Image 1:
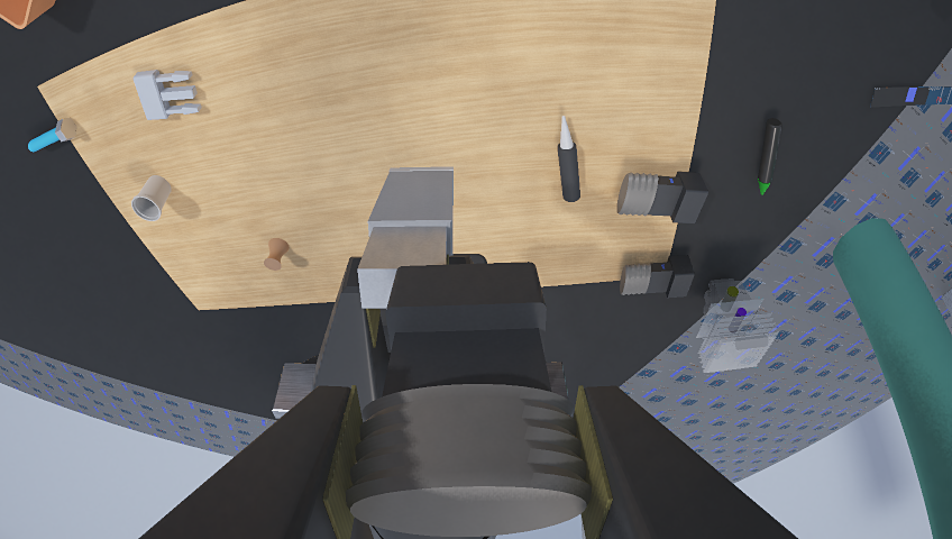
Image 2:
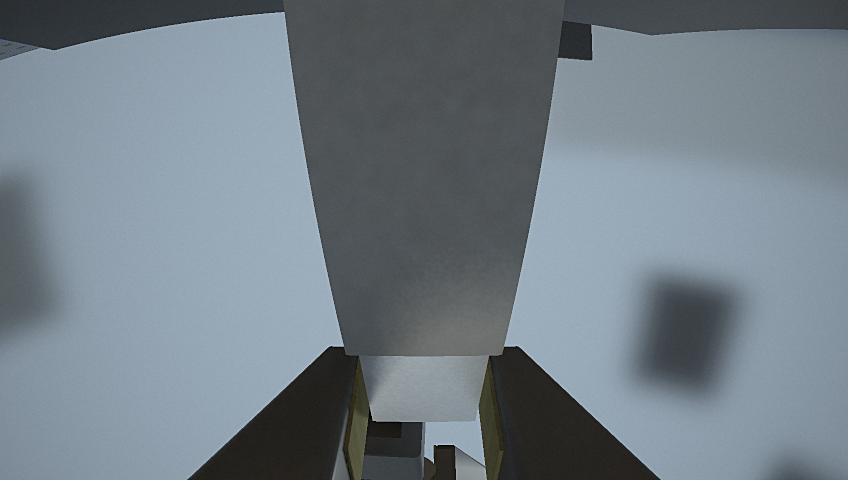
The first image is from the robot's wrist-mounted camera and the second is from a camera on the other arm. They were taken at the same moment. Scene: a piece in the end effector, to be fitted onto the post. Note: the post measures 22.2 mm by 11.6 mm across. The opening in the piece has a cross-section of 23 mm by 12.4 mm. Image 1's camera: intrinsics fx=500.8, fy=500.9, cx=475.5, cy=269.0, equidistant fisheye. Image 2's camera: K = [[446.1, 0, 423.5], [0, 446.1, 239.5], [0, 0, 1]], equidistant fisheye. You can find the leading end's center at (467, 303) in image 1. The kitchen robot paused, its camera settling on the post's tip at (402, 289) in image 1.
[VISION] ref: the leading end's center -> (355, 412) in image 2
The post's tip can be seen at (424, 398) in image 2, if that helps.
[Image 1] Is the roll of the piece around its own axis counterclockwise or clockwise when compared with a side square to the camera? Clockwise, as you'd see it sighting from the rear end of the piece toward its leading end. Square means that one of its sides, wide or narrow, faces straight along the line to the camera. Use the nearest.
Counterclockwise

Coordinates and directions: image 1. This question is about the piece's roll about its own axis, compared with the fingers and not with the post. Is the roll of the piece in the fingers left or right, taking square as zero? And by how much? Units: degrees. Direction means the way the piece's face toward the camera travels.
Left, 2°

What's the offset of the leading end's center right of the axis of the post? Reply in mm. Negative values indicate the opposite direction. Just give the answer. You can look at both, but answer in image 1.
16.5

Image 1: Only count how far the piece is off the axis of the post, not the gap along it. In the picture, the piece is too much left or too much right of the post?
Too much right

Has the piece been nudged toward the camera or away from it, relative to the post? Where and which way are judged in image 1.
Toward it

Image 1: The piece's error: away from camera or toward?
Toward the camera.

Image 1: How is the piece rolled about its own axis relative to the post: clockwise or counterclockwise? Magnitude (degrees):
Counterclockwise, 2°

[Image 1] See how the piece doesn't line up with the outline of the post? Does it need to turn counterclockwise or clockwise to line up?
clockwise

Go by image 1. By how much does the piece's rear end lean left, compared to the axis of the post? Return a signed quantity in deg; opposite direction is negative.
1

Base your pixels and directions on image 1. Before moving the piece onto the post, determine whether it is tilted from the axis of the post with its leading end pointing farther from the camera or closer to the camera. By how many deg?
Closer, 1°

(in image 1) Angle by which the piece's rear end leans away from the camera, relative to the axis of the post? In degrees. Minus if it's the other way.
1
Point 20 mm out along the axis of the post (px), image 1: (394, 333)
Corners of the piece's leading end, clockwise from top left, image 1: (395, 265), (536, 261), (533, 338), (405, 342)
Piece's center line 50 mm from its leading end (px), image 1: (467, 466)
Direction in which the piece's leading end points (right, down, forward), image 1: [-0.01, -0.47, 0.88]
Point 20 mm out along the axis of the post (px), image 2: (424, 434)
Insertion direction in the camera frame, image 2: [0.00, -0.75, -0.66]
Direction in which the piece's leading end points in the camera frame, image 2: [-0.03, -0.76, -0.65]
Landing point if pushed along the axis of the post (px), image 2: (350, 396)
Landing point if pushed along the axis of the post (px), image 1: (466, 287)

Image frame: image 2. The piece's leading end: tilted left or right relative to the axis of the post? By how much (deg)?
Left, 1°
